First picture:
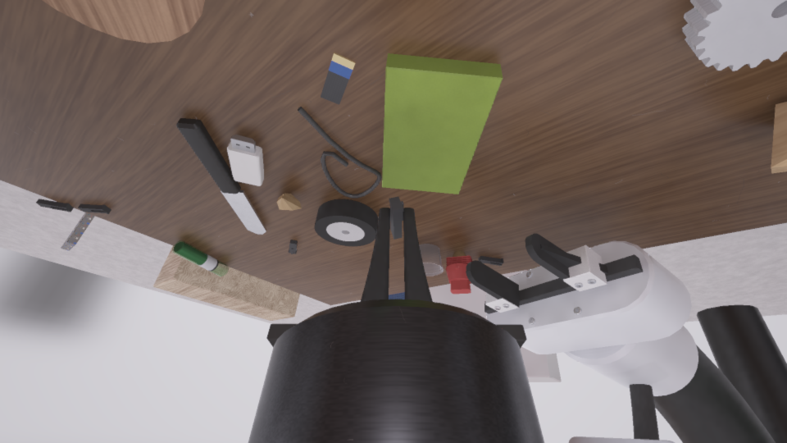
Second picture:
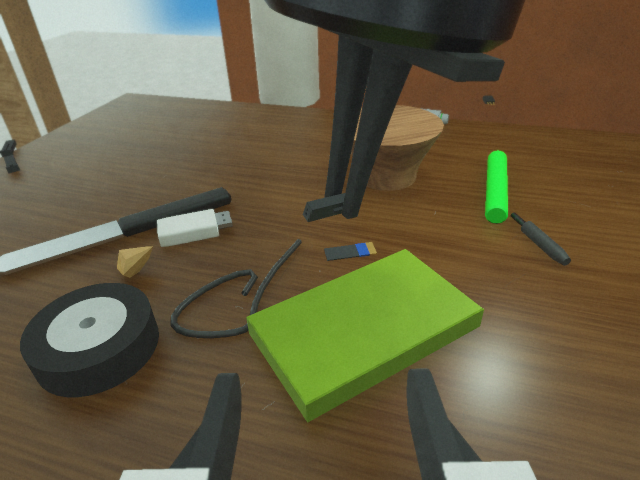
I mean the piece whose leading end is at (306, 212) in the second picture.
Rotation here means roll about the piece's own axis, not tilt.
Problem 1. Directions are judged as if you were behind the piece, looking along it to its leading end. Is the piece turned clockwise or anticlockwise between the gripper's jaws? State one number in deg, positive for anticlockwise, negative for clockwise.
15.2
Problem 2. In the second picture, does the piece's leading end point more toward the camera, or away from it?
Toward
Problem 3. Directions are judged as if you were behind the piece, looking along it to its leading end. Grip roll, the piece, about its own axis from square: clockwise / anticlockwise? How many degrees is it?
Anticlockwise, 15.2°
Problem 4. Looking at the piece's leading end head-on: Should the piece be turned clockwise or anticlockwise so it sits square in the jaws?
Anticlockwise
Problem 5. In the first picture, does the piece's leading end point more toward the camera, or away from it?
Away
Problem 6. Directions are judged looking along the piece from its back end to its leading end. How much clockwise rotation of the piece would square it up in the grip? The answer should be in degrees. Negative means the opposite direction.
15.2
